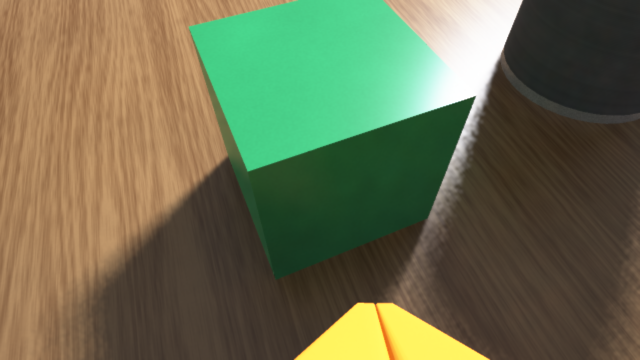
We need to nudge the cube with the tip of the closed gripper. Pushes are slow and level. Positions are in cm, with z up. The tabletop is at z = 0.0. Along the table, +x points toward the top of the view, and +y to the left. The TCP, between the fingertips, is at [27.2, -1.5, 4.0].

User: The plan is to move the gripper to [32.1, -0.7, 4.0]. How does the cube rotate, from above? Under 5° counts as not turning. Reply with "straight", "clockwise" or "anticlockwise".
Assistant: straight

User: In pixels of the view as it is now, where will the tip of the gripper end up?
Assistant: [329, 156]

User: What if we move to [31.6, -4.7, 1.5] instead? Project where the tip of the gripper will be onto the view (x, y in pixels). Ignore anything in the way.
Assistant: [452, 215]

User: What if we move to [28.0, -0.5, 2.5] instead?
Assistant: [324, 318]

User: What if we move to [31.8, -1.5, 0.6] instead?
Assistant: [353, 225]
